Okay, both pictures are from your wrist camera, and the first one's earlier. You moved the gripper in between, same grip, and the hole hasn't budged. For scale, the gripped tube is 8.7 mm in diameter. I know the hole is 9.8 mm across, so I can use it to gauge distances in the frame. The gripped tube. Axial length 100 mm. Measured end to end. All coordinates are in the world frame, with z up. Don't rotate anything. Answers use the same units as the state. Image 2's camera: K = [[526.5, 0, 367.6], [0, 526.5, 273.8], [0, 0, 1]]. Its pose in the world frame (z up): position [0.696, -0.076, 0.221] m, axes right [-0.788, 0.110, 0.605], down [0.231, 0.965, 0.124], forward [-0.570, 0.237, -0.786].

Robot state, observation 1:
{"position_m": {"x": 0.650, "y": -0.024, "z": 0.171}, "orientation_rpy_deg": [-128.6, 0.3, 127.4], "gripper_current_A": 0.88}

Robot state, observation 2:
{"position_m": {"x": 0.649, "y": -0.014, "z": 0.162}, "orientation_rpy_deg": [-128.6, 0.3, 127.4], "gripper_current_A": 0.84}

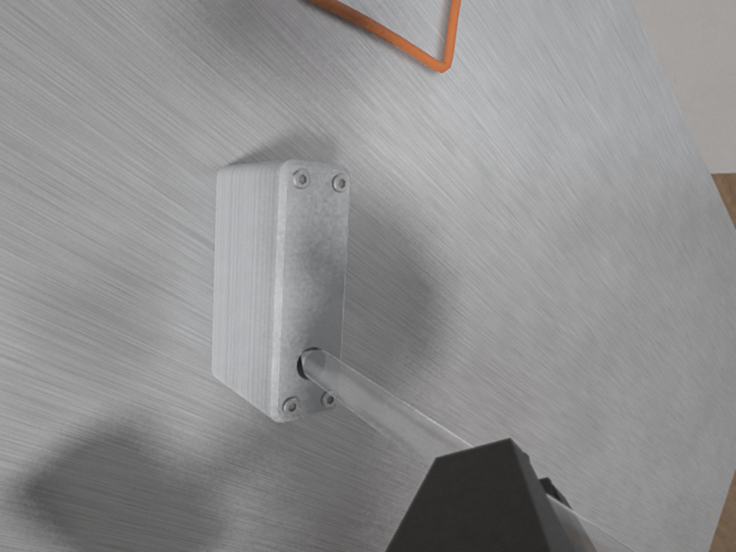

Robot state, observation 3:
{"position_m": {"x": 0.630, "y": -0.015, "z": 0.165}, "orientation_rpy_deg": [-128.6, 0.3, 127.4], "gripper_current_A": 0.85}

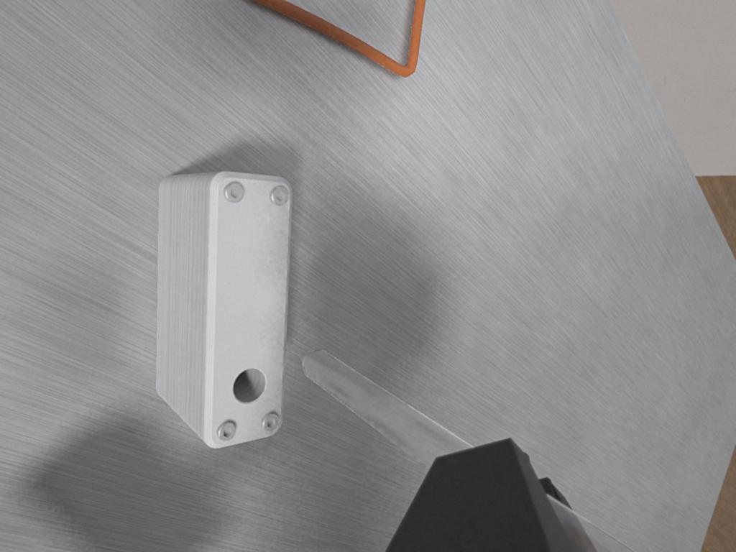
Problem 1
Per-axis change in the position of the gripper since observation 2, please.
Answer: {"x": -0.019, "y": -0.001, "z": 0.003}
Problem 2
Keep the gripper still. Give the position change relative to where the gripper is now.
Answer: {"x": 0.000, "y": 0.000, "z": 0.000}
